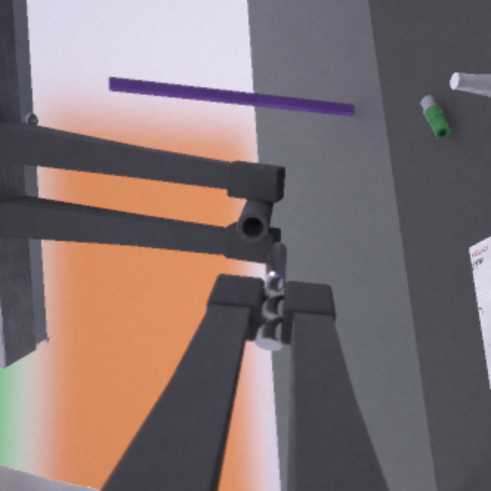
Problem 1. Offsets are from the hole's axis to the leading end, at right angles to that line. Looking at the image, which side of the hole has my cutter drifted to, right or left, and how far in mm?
Right, 6.7 mm
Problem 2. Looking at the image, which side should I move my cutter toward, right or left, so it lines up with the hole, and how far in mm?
Left, 6.7 mm
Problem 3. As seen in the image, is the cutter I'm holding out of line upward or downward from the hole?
downward
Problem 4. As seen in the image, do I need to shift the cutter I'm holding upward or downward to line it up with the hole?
upward
